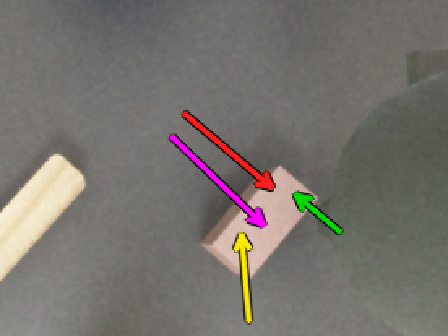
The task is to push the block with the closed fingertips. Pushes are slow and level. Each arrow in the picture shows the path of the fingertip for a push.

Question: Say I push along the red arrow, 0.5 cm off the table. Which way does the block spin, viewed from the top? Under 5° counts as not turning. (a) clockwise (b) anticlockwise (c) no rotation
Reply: a
